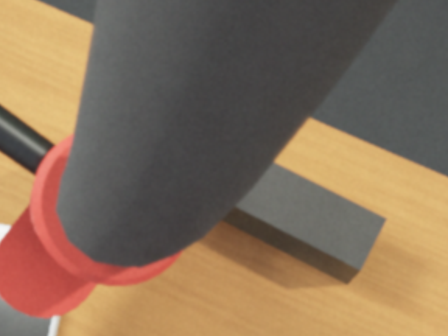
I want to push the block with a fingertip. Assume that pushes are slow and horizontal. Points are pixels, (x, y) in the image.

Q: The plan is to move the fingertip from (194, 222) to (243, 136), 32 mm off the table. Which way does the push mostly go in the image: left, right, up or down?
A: up

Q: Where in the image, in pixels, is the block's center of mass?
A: (291, 216)

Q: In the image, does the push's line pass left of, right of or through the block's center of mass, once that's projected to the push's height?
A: Left of it

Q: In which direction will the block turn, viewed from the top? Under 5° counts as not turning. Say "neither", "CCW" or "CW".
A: CW
